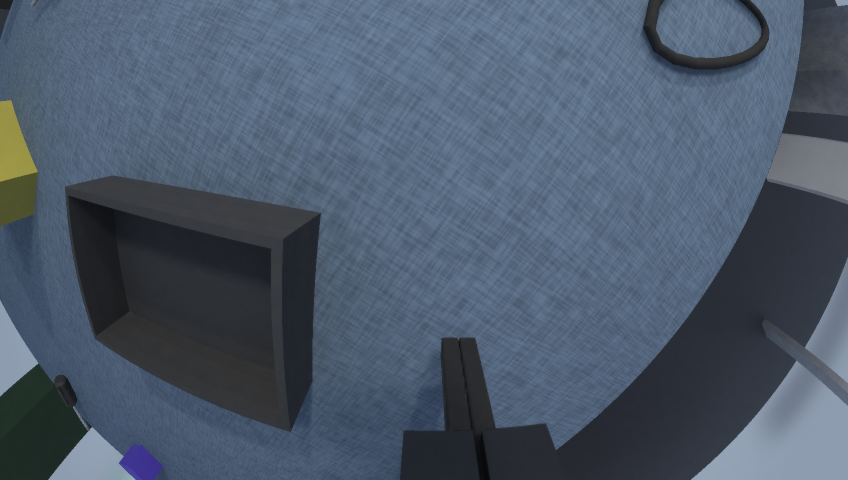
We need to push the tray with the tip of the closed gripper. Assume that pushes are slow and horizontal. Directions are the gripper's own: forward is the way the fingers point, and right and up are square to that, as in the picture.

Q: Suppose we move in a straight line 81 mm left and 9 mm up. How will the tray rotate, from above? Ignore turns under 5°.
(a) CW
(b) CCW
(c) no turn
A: c

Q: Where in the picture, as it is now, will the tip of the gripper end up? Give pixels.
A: [257, 315]

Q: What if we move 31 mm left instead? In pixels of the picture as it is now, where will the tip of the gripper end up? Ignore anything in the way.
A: [376, 344]

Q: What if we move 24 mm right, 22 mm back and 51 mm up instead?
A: [560, 236]
